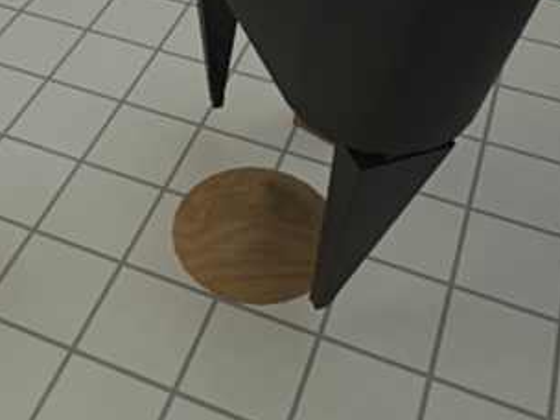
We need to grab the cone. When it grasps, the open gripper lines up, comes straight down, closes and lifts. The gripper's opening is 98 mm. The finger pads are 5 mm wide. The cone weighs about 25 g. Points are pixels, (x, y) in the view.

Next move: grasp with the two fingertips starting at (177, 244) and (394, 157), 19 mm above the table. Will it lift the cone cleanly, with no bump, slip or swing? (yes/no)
no
